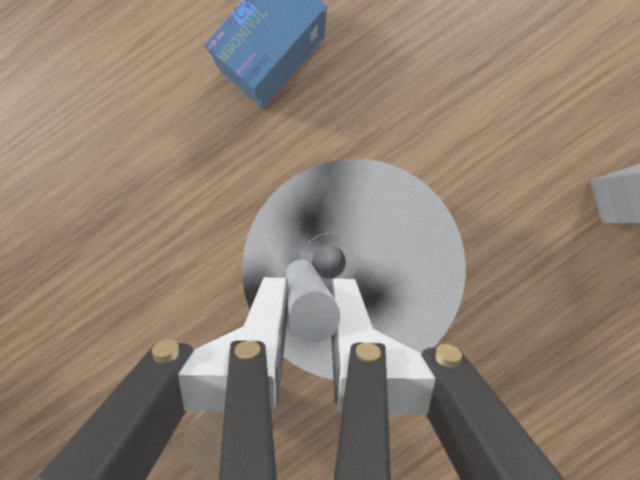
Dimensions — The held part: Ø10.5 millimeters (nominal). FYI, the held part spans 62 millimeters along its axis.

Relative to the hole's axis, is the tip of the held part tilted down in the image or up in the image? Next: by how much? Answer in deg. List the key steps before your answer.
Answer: Tip at (300, 274)
50 mm back along its center line: (310, 303)
If it were straight, that would be at (295, 303)
The difference has a component of 0.8 px down in the image
At about 4.23 px/mm, that's 0.8 / 4.23 = 0.2 mm
Its rear end leans asin(0.2 / 50) = 0° that way
Final answer: 0 deg
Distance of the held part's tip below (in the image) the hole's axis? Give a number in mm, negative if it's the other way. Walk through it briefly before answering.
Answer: Tip at (300, 274), hole at (329, 262)
Gap along the axis ≈ 1.5 mm
Pushed straight in, it lands at (300, 273)
Its miss has a component of 11.4 px down in the image
Scale that way ≈ 2.71 px/mm
Offset = 11.4 / 2.71 = 4.2 mm
Final answer: 4.2
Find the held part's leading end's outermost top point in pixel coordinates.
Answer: (300, 259)
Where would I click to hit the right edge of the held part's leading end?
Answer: (315, 273)
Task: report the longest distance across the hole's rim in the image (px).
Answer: 34
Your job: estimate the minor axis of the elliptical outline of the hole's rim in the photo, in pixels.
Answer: 34
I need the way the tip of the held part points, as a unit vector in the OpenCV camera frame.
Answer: [-0.09, -0.05, 0.99]
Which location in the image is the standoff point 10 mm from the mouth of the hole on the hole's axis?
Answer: (330, 265)
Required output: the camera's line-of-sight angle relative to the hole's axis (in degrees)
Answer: 7
